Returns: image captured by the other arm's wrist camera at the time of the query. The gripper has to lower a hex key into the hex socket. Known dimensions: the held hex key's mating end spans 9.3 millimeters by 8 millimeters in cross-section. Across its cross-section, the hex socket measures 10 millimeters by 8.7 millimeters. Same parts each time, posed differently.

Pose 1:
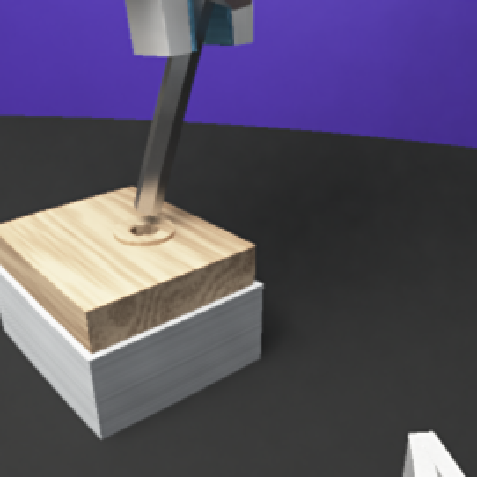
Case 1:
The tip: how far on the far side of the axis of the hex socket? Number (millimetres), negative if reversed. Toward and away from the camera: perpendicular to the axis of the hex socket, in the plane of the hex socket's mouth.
5.9

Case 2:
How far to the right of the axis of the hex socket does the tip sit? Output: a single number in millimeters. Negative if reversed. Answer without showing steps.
1.1

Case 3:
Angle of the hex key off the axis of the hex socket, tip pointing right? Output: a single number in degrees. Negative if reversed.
-15

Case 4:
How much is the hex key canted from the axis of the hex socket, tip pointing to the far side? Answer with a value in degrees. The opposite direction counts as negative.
3

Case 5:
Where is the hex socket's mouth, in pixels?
(144, 228)

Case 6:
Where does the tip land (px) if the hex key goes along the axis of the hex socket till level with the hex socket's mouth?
(147, 221)

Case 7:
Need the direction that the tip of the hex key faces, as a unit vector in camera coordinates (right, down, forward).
[-0.26, 0.86, 0.44]

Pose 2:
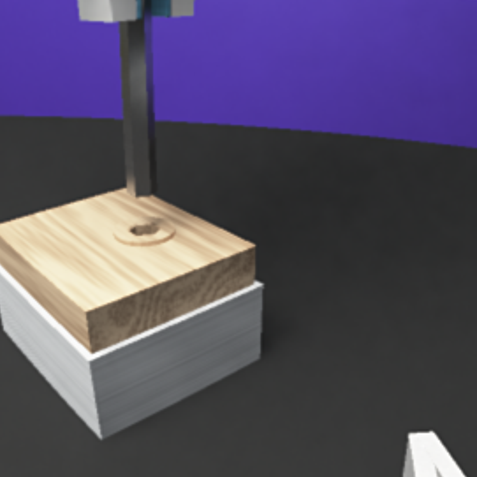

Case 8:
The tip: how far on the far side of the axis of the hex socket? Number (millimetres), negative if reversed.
0.0

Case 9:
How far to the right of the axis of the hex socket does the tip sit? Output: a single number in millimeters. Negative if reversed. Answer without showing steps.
0.0

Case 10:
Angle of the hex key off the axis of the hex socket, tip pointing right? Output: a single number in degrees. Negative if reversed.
0

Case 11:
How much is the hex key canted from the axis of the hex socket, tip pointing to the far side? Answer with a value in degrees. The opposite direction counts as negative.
0

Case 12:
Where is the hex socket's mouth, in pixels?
(144, 228)

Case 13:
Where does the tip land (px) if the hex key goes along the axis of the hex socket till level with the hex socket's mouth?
(144, 228)

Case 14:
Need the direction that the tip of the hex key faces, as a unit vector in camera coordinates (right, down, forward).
[0.00, 0.90, 0.44]

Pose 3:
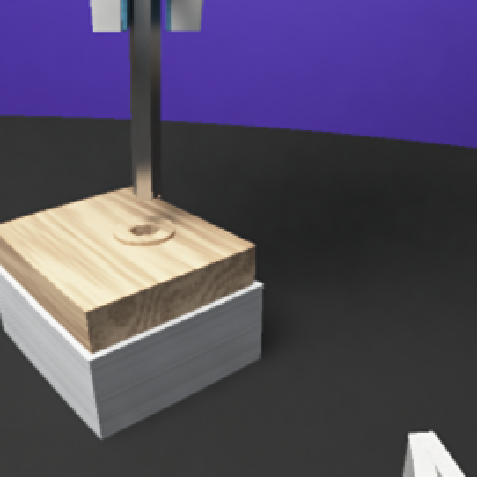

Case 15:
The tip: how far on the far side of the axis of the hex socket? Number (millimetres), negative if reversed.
5.4

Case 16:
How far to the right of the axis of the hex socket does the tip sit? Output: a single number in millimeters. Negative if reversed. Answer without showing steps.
1.5

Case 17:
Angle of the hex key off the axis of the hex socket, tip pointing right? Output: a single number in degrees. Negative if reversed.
-1

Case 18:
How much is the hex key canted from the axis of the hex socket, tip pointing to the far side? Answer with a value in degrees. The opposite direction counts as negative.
2

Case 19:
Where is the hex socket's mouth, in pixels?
(144, 228)

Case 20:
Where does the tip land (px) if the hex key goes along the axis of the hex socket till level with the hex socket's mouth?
(148, 221)

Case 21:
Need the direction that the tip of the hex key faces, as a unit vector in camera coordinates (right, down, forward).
[-0.03, 0.88, 0.47]

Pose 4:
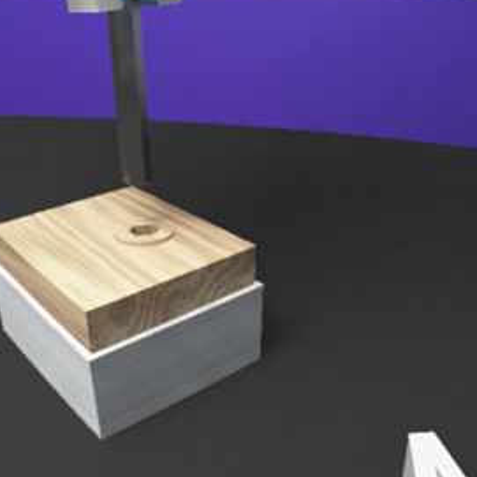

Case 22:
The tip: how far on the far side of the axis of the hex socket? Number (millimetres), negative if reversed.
1.9

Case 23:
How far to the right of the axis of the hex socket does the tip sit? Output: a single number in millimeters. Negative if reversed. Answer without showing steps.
-1.2

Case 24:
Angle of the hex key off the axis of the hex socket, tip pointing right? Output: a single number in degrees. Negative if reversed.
2

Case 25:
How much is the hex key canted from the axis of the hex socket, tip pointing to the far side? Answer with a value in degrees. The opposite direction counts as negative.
1

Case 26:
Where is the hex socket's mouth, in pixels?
(144, 228)

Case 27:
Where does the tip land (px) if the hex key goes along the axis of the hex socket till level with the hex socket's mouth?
(140, 226)

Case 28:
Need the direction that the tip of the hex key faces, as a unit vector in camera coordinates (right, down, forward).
[0.03, 0.89, 0.45]

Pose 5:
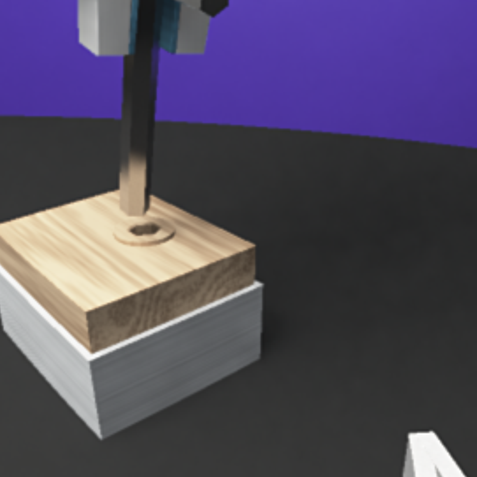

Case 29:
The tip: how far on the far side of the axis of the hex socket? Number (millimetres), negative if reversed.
-1.7

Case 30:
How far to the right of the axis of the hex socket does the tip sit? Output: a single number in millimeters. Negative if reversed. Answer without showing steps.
-2.6

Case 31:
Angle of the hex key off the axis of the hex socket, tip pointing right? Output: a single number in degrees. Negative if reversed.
-4

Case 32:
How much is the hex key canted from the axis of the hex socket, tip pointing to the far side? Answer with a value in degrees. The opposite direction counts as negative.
15

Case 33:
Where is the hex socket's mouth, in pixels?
(144, 228)

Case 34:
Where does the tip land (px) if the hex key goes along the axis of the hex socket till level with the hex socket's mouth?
(136, 231)

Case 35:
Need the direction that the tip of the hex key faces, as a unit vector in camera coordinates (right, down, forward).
[-0.12, 0.76, 0.64]
